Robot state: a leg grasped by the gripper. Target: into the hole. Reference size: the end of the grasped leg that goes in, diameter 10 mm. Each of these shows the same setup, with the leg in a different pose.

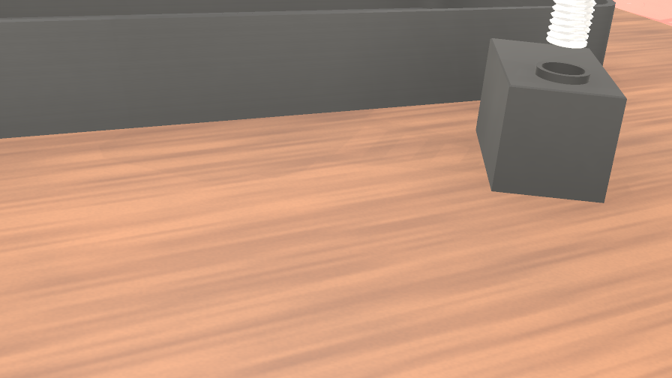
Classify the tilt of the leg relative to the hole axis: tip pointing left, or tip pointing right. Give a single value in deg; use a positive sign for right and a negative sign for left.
-1.0
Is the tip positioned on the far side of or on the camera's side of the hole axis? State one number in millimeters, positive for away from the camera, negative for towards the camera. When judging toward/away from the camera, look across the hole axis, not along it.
-2.1
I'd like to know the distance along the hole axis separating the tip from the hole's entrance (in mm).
6.8 mm

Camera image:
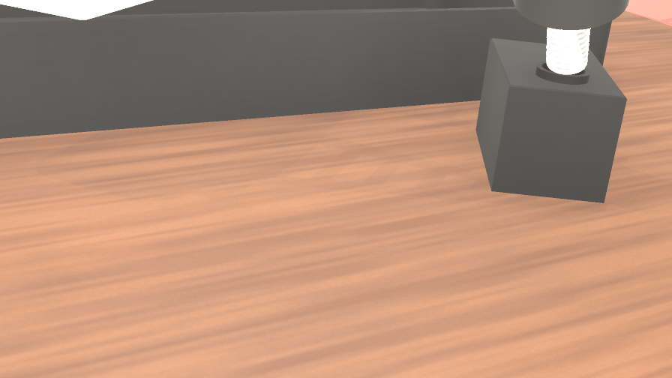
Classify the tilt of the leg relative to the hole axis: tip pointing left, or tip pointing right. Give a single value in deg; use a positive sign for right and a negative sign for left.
+5.8
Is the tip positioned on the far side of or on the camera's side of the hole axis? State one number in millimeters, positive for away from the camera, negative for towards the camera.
-2.3
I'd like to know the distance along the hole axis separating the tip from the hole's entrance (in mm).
2.1 mm

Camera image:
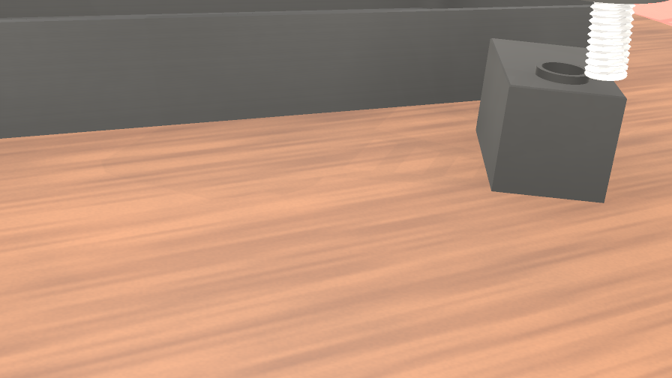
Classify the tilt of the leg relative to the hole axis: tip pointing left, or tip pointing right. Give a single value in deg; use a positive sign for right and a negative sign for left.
+5.5
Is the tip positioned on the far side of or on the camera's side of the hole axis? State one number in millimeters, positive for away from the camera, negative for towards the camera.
-8.0
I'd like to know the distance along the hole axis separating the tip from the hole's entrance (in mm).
2.0 mm

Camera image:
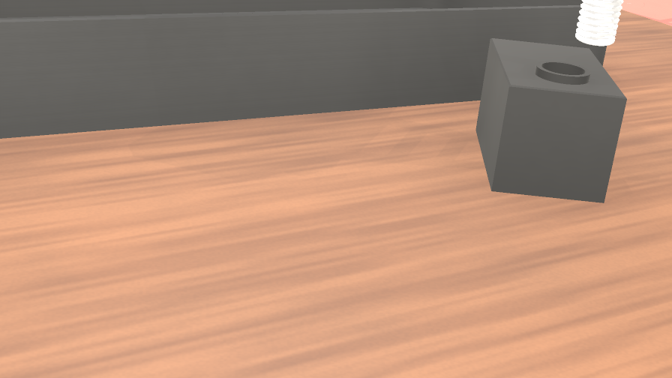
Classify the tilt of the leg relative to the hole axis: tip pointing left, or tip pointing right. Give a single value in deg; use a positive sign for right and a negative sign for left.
+0.2
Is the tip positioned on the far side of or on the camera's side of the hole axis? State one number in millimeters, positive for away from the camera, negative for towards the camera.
+7.5
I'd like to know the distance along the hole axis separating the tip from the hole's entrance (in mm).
6.6 mm

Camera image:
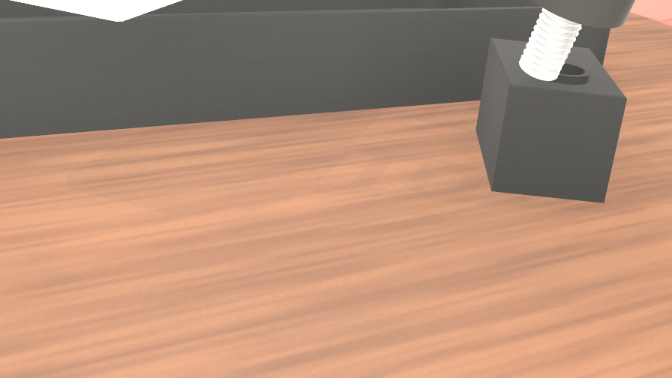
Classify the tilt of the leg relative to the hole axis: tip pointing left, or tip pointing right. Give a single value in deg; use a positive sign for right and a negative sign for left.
-13.4
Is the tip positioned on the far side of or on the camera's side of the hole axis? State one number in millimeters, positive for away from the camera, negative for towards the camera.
-10.9
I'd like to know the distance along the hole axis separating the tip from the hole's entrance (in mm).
1.5 mm

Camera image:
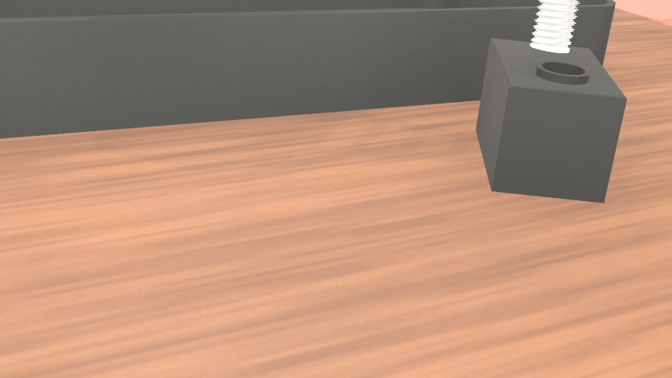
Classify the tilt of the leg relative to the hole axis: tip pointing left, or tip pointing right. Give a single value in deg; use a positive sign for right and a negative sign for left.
-1.1
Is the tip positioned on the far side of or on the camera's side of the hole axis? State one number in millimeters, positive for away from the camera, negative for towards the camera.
+0.3
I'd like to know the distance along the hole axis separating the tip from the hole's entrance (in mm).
4.1 mm

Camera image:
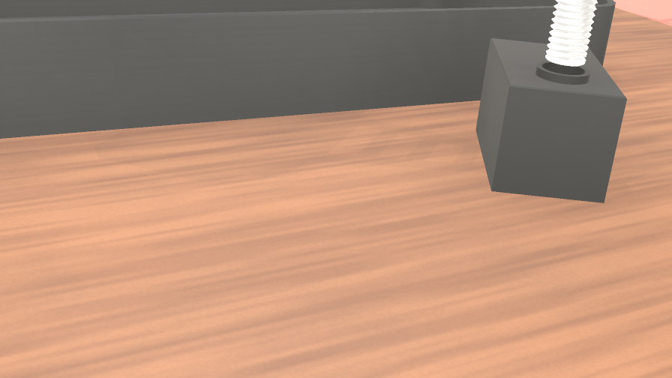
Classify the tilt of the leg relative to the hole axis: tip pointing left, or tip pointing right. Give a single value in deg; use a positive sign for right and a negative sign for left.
0.0
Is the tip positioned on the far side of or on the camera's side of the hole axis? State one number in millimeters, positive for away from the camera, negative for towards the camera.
0.0
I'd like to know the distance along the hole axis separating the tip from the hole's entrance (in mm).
1.9 mm

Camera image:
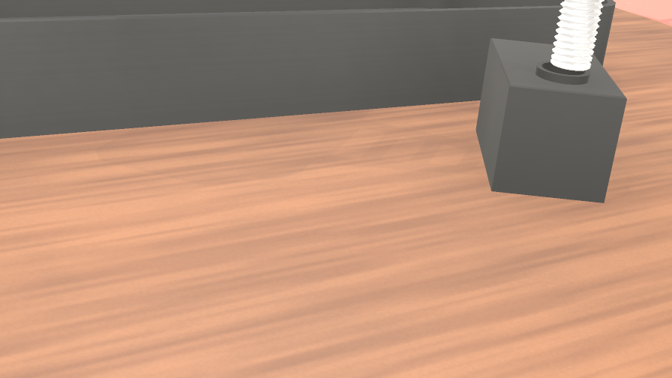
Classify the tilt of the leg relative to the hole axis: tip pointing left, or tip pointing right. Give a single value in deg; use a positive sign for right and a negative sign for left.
0.0
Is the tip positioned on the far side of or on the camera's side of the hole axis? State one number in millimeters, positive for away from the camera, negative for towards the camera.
-0.9
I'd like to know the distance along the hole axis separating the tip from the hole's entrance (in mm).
1.3 mm
